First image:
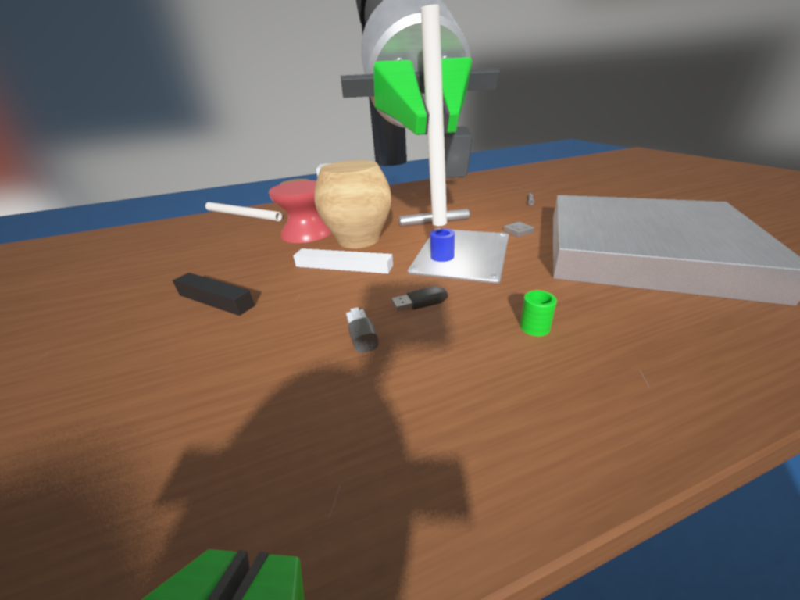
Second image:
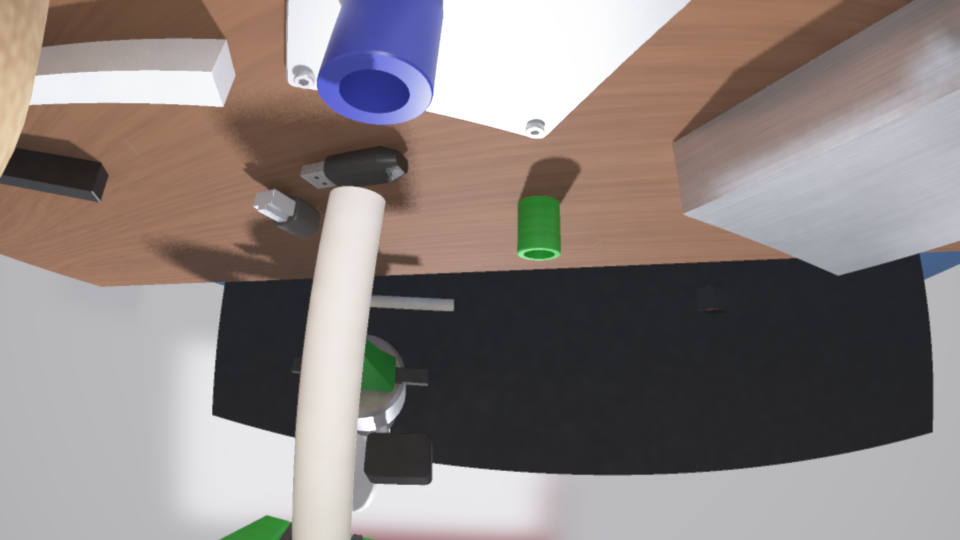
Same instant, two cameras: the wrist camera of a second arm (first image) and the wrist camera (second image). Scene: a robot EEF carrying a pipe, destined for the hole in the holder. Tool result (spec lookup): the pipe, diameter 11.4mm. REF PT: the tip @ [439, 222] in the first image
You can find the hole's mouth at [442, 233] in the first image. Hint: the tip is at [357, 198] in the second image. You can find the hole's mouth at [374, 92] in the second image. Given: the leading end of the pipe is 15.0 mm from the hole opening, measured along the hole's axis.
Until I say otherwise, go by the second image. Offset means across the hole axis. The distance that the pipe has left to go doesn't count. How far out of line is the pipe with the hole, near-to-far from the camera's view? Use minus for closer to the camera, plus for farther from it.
+15.4 mm
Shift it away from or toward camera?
Toward
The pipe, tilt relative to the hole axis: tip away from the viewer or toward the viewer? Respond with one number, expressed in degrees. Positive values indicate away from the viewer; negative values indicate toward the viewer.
-1
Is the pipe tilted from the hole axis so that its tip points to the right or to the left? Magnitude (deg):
right, 2 degrees
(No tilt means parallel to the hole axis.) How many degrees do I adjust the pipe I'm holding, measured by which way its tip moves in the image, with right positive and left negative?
-2°
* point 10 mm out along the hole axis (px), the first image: [442, 222]
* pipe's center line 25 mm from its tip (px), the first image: [438, 192]
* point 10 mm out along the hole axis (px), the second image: [365, 137]
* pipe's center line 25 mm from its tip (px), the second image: [337, 323]
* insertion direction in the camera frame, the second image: [0.04, -0.97, 0.26]
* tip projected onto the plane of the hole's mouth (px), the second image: [368, 135]
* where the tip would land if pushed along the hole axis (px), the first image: [439, 240]
